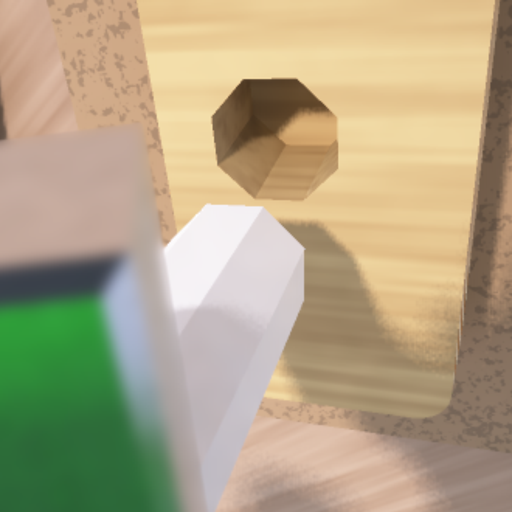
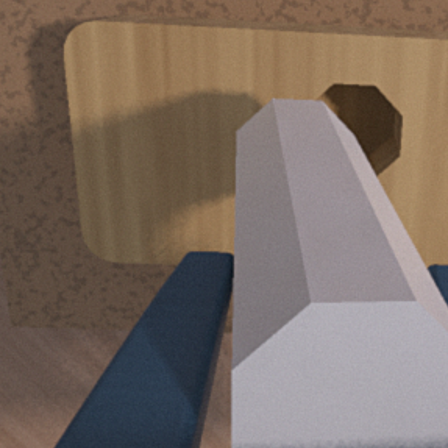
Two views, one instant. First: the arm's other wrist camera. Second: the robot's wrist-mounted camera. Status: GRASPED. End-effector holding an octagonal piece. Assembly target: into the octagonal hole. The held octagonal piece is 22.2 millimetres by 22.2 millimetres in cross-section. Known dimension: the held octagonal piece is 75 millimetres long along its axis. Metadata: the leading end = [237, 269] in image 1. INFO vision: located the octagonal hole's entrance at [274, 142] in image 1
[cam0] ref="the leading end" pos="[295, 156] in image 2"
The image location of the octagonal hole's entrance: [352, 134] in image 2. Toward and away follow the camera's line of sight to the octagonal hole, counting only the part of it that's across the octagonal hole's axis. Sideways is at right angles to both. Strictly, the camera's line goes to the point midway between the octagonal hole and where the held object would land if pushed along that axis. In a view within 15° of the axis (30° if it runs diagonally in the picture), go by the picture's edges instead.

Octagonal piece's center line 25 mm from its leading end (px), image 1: [190, 346]
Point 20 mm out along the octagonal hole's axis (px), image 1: [240, 197]
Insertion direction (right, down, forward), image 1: [0.35, -0.65, 0.68]
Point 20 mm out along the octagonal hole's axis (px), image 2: [352, 156]
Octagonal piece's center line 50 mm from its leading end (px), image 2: [324, 279]
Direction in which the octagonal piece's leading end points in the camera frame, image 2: [-0.18, -0.39, 0.90]
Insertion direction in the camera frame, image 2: [-0.04, -0.34, 0.94]
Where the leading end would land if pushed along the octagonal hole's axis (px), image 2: [303, 129]
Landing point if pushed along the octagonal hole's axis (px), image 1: [275, 199]
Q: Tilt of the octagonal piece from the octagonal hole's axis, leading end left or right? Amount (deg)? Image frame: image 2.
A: Left, 8°
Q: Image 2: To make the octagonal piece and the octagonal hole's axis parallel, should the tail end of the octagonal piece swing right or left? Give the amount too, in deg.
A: Left, 8°
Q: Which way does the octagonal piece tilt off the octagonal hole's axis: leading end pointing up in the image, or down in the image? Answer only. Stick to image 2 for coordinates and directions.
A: Up
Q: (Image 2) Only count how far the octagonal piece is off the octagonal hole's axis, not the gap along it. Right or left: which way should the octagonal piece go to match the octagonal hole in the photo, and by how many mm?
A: Right, 11 mm
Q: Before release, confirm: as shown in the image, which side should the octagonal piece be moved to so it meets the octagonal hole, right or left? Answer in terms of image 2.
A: Right
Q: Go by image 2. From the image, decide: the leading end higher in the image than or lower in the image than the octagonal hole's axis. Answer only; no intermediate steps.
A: Higher
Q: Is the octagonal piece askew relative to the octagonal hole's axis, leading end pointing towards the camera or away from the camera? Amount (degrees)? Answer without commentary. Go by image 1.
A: Away, 9°
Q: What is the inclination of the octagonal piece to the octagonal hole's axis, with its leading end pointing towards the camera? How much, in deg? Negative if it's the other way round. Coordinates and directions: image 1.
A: -9
